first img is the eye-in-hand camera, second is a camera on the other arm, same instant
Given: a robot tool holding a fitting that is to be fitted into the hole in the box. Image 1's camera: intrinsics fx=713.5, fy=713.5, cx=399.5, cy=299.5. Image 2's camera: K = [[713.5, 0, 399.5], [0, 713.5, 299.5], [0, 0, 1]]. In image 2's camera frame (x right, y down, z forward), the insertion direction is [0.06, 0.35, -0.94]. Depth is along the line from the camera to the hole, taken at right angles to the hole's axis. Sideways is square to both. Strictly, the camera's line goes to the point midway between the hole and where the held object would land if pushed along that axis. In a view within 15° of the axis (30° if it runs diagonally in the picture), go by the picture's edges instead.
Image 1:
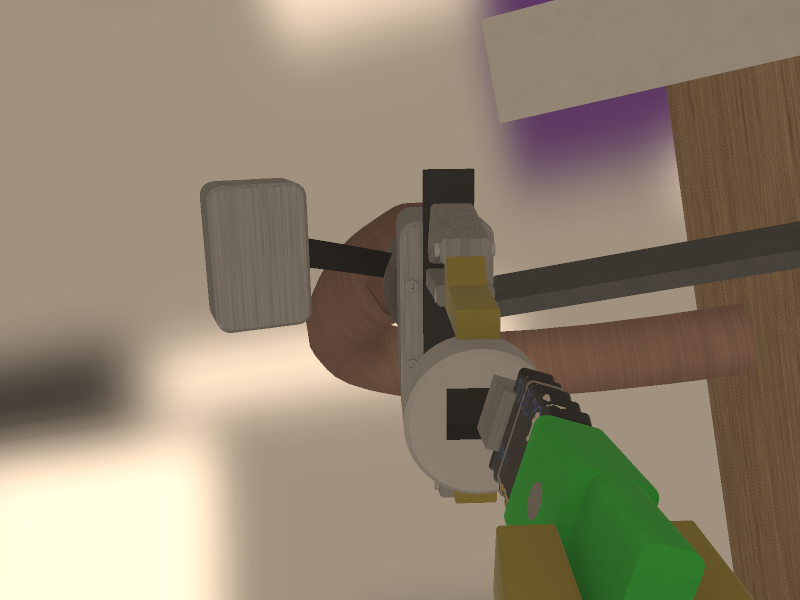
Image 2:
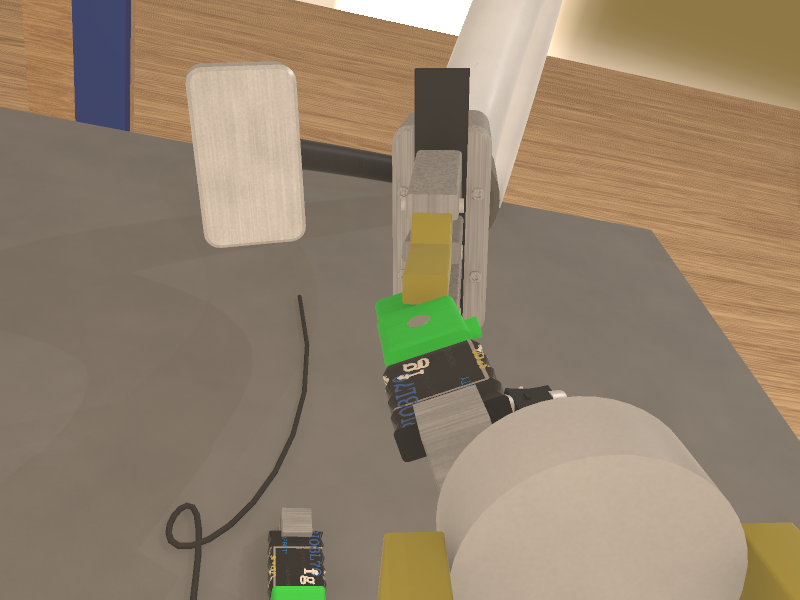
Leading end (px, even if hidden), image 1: [512, 407]
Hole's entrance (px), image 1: [473, 413]
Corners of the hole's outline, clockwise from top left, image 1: [446, 388], [501, 387], [500, 438], [446, 440]
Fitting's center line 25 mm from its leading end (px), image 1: [534, 445]
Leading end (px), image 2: [465, 459]
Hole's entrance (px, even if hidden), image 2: [545, 497]
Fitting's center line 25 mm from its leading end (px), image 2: [444, 397]
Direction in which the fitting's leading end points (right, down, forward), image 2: [0.10, 0.34, -0.93]
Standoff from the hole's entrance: 21.4 mm
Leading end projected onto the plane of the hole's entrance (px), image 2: [484, 532]
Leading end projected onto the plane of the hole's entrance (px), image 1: [497, 379]
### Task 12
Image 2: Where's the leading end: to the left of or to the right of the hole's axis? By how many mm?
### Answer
11.1 mm left
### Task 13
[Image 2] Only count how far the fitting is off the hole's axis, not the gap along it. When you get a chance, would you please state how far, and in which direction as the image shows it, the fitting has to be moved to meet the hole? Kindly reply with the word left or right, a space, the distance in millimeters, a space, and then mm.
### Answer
right 11.1 mm
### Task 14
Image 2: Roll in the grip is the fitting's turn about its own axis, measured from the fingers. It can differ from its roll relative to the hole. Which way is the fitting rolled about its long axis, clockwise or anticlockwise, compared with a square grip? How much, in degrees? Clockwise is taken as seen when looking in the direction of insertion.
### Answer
17° clockwise
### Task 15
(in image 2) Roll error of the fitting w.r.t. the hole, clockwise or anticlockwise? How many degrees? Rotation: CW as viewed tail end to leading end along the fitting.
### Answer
17° clockwise
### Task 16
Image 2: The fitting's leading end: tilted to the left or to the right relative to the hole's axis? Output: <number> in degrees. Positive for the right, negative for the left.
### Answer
+3
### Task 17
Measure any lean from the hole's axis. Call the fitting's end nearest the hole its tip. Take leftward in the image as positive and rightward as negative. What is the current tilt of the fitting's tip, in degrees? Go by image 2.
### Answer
-3°
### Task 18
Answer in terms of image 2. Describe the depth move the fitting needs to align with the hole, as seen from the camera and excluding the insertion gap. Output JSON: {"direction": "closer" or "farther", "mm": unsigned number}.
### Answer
{"direction": "closer", "mm": 3.0}
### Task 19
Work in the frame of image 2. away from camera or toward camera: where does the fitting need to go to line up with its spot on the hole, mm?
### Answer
toward camera, 3.0 mm
